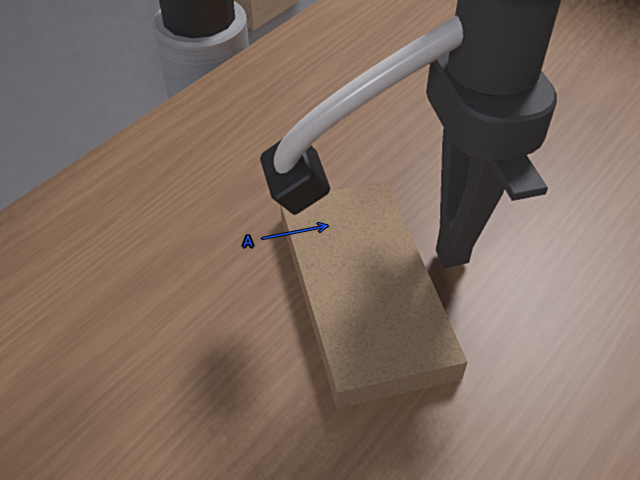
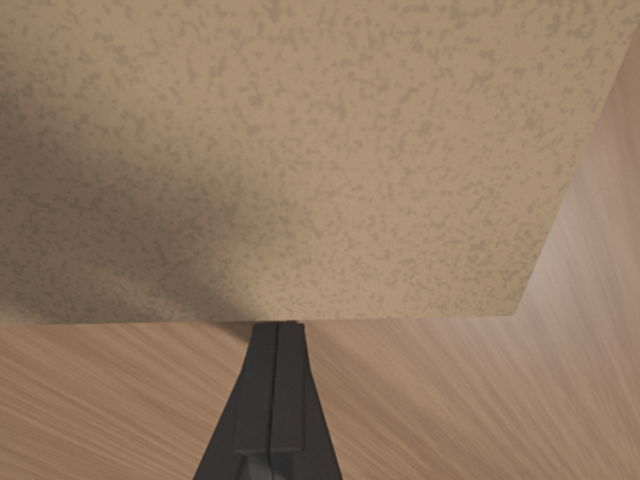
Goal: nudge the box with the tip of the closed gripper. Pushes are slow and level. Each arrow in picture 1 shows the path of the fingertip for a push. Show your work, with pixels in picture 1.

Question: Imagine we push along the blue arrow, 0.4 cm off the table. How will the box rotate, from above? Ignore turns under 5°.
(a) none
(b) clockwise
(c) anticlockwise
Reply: Center of mass: [364, 283]
Path: [262, 238] to [326, 225]
Looking along the push, its line passes 6.2 cm left of the center of mass.
Pushing on the left turns it clockwise.
Answer: b
